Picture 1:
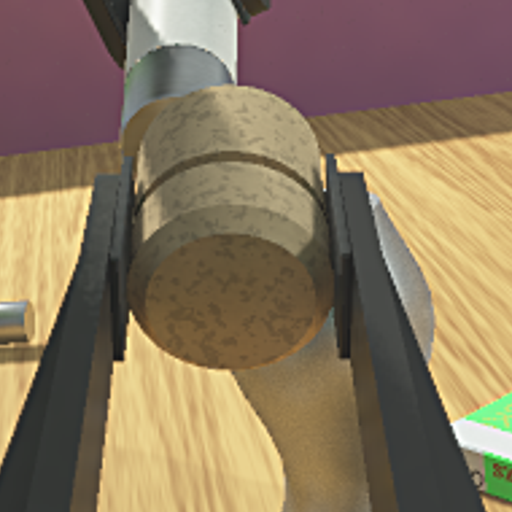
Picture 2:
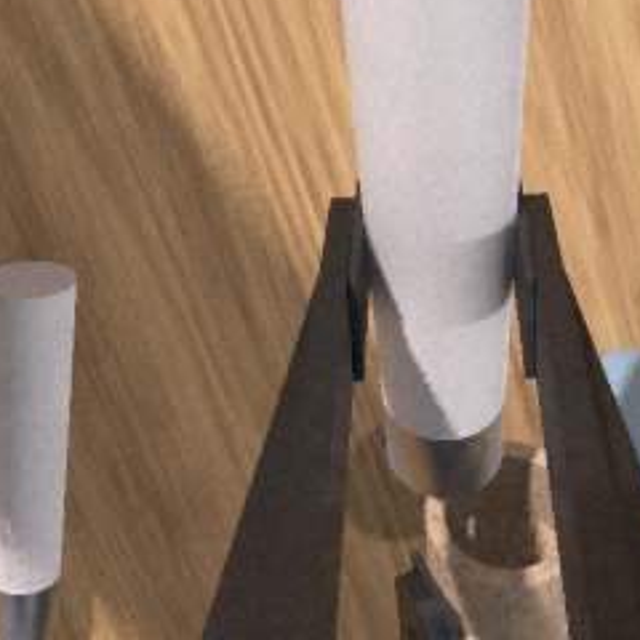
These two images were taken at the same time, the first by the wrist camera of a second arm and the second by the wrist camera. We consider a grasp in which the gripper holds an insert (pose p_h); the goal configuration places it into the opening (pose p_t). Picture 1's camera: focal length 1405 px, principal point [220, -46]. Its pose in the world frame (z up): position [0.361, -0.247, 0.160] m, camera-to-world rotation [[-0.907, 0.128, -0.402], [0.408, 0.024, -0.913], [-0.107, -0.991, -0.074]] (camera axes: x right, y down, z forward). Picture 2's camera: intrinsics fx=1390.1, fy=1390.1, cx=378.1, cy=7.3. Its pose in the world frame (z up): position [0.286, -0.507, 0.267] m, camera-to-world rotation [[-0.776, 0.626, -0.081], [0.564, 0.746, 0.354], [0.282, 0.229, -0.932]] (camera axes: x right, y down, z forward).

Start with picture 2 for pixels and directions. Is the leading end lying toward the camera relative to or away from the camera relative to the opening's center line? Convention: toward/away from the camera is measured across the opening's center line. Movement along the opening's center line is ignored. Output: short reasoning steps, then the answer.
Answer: Picture 2: leading end at [444, 450], opening at [507, 510]
Picture 1: leading end at [176, 144], opening at [229, 163]
Let g be the gap along the axis, d the offset away from picture 2's camera, and s the offset to the right in picture 2
s ≈ -7.6 mm
In picture 2 it looks 6.5 mm out along the axis: 0.55 g + 0.83 d + 0.03 s = 6.5
In picture 1 it looks 2.4 mm out along the axis: 0.56 g - 0.74 d + 0.38 s = 2.4
Solving: g = 10.7 mm, d = 1.0 mm
So: away
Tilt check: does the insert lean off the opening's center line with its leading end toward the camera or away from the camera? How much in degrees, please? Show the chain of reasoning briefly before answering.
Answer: Leading end at [444, 450]
50 mm back along its center line: [438, 143]
If it were straight, that would be at [435, 142]
The difference has a component of 1.3 px toward the camera
At about 6.83 px/mm, that's 1.3 / 6.83 = 0.2 mm
Its tail end leans asin(0.2 / 50) = 0° that way
So: 0°
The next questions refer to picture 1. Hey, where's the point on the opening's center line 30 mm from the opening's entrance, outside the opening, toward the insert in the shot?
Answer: [227, 35]
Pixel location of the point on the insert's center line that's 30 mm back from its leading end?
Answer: [183, 24]
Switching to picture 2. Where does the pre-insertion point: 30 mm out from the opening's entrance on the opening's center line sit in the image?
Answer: [509, 353]
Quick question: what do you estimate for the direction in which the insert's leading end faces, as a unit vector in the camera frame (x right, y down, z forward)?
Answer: [0.04, 0.80, 0.60]
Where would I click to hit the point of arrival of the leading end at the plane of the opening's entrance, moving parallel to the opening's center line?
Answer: [446, 502]
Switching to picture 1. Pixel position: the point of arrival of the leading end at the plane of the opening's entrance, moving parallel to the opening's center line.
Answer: [174, 196]
